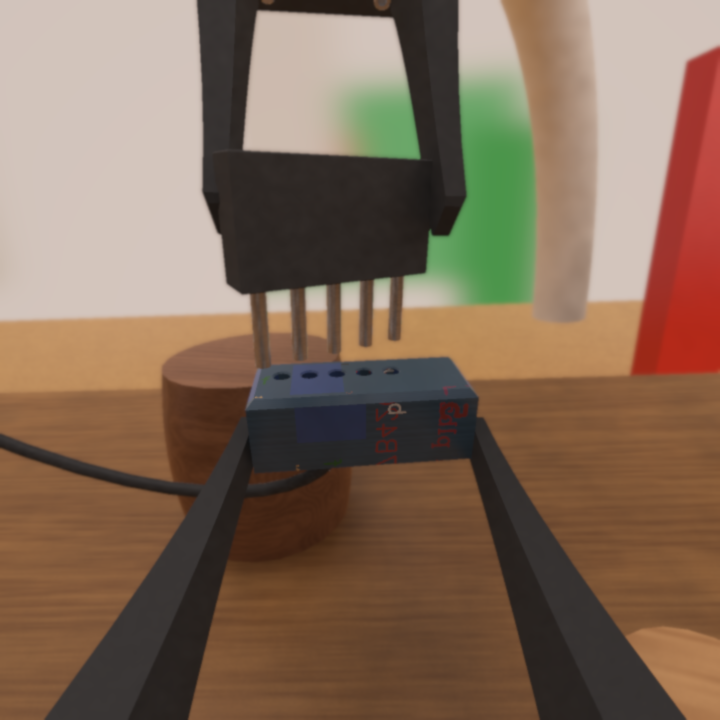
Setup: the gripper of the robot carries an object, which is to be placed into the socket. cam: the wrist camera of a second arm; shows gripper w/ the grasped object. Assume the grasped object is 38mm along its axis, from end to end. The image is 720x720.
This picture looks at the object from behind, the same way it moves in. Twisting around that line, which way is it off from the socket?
Counterclockwise.

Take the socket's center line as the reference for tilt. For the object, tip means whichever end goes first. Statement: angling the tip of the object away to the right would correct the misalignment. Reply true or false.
true

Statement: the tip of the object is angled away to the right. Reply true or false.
false

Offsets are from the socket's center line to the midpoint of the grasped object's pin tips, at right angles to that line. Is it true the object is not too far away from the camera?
Yes

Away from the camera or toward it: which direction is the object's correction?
Away from the camera.

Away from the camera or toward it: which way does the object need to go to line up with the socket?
away

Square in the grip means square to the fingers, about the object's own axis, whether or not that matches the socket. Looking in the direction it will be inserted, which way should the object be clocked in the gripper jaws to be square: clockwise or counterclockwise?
Clockwise

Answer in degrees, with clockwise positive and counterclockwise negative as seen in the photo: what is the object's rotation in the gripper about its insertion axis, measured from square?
-26.3°

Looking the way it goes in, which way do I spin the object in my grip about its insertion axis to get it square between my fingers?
Clockwise
